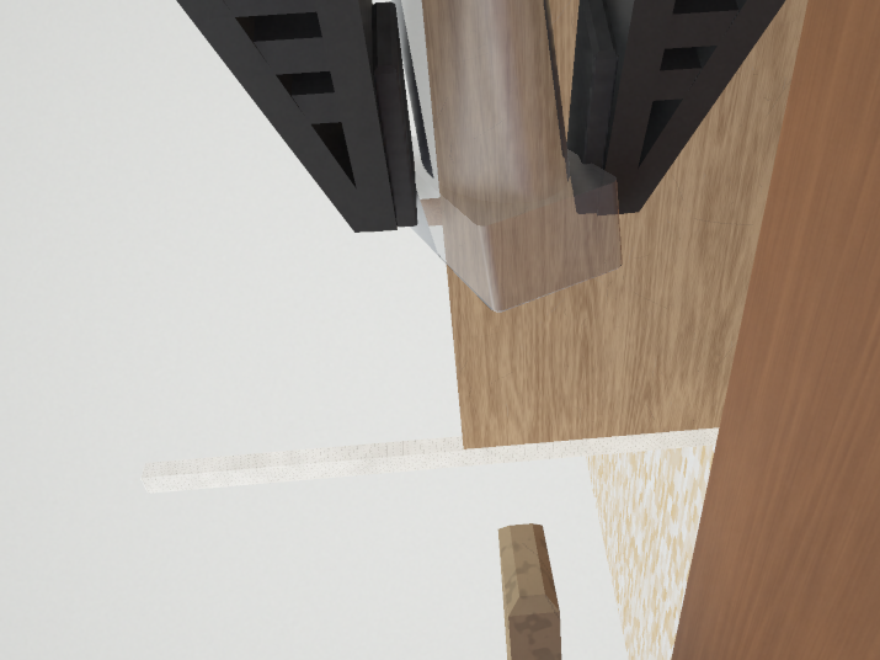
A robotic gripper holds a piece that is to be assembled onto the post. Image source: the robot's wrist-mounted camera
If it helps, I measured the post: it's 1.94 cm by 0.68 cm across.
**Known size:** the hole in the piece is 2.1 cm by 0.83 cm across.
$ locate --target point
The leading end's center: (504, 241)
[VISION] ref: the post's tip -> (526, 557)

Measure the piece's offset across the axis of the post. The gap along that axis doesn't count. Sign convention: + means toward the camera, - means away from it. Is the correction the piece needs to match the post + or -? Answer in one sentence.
The correction is -.

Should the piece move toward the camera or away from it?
away

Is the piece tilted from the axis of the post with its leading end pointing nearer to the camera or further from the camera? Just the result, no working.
Further

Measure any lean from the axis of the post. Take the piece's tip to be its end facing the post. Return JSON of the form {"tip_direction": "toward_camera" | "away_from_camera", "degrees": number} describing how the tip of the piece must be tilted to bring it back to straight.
{"tip_direction": "toward_camera", "degrees": 10}

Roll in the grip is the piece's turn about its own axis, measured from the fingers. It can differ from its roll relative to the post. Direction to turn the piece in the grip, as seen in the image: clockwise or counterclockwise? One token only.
clockwise

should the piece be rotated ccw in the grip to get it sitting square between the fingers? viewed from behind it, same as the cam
no

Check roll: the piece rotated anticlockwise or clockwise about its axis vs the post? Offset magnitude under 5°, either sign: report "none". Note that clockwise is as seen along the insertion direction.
Anticlockwise

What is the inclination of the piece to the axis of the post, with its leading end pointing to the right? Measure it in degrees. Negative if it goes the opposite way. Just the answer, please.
+5

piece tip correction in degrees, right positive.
-5

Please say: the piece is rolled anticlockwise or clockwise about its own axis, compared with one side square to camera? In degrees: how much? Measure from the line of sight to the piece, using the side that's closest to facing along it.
Anticlockwise, 21°
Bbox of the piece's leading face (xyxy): [401, 183, 626, 316]
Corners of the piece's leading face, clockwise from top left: (401, 220), (510, 183), (626, 267), (495, 316)
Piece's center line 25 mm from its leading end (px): (467, 8)
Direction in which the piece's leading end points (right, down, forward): [0.15, 0.80, 0.58]
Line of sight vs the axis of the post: 53°

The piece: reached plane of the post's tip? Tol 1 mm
No
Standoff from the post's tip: 46.7 mm
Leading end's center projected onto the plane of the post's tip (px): (523, 574)
